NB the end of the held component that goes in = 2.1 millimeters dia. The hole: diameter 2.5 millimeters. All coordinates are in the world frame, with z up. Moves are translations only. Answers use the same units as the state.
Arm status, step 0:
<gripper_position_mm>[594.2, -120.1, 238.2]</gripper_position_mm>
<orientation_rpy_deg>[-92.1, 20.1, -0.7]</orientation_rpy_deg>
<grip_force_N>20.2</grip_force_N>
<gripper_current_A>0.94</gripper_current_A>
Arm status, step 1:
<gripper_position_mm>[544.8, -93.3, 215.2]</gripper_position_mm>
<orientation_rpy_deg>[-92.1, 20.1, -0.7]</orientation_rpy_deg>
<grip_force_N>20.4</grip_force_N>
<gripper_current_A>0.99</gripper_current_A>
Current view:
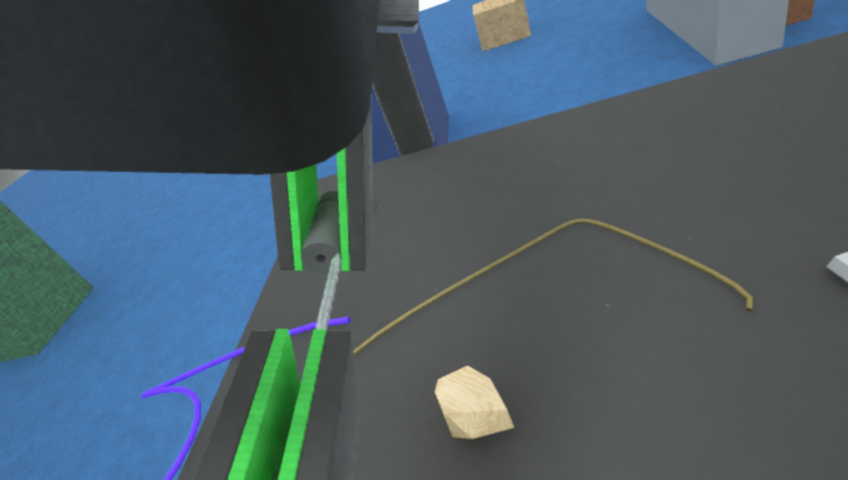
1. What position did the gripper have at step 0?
[594.2, -120.1, 238.2]

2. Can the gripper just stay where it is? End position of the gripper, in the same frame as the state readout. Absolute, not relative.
[544.8, -93.3, 215.2]
